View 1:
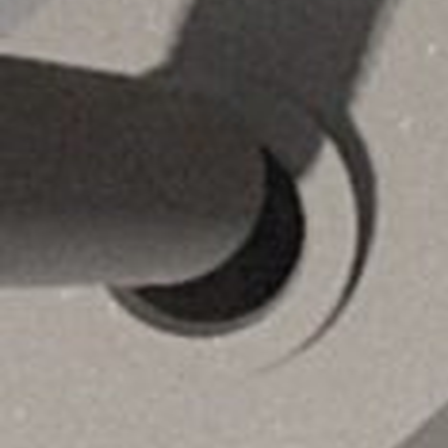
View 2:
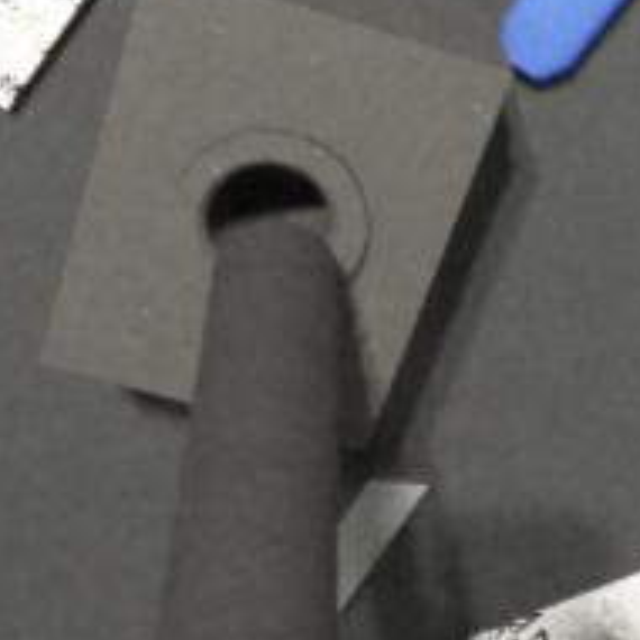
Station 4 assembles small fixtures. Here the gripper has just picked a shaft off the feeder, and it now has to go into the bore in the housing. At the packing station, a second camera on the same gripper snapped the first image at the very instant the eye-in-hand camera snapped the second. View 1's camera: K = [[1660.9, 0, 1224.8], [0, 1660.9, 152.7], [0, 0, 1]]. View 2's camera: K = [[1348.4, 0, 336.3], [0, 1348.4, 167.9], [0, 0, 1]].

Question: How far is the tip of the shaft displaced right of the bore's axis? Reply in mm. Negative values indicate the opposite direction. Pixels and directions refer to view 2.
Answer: 2.3
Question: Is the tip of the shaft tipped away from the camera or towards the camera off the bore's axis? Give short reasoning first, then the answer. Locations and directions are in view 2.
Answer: If it were straight, the shaft would be seen about 28° from end-on
It's seen about 32° from end-on
Its back end leans 32 - 28 = 4° away from the camera, so its tip points towards the camera
Final answer: towards
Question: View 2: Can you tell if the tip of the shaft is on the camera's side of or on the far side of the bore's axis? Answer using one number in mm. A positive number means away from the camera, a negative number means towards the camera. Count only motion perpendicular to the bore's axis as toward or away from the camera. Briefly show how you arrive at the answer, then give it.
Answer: View 2: tip at [276, 268], bore at [268, 226]
View 1: tip at [171, 182], bore at [199, 226]
Let g be the gap along the axis, d the offset away from view 2's camera, and s the offset to the right in view 2
s ≈ 2.3 mm
In view 2 it looks 7.1 mm out along the axis: 0.44 g + 0.9 d - 0.01 s = 7.1
In view 1 it looks 2.2 mm out along the axis: 0.51 g - 0.58 d + 0.63 s = 2.2
Solving: g = 6.7 mm, d = 4.6 mm
Final answer: 4.6
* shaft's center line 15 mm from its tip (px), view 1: [84, 177]
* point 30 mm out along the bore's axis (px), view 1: [8, 243]
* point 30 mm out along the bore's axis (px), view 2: [257, 310]
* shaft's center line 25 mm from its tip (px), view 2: [269, 352]
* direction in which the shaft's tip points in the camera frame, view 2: [0.00, -0.46, 0.89]
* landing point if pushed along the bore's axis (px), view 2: [278, 251]
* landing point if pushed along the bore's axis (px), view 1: [208, 181]
